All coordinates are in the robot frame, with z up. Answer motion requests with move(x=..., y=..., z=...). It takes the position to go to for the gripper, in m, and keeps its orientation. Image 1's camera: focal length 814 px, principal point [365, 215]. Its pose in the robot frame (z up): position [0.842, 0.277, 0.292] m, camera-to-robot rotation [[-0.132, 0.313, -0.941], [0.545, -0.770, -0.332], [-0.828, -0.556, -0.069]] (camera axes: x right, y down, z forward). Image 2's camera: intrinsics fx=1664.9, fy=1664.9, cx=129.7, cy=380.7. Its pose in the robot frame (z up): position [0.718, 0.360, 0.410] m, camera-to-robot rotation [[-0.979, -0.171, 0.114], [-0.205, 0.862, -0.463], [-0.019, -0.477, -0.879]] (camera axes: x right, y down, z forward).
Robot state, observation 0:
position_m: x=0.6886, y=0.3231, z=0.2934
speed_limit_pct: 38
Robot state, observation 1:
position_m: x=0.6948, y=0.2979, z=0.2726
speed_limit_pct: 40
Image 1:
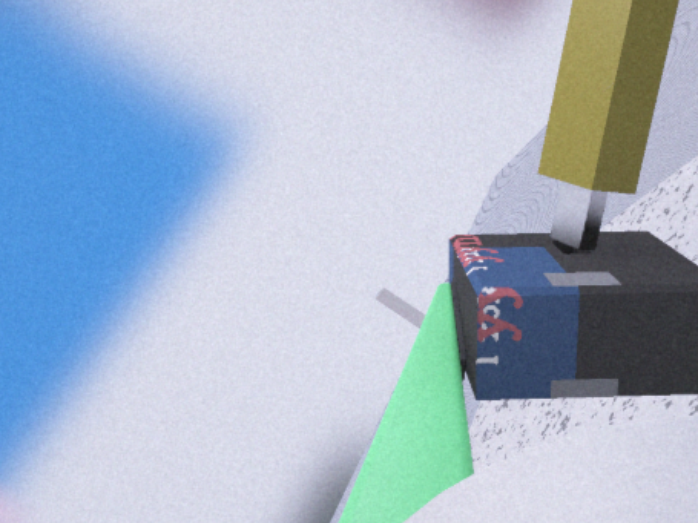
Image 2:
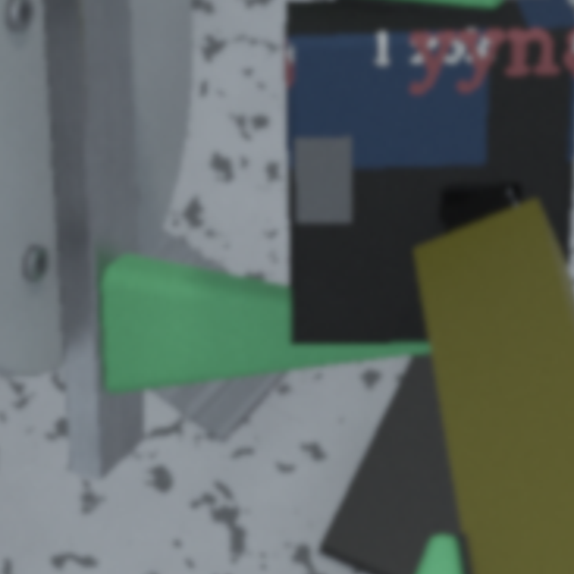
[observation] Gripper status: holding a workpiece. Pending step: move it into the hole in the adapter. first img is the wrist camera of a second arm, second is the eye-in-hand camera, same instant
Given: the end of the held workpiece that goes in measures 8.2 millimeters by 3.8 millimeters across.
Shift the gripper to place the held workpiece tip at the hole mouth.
move(x=0.6946, y=0.2973, z=0.2725)

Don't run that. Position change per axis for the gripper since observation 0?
x=0.0062, y=-0.0252, z=-0.0208
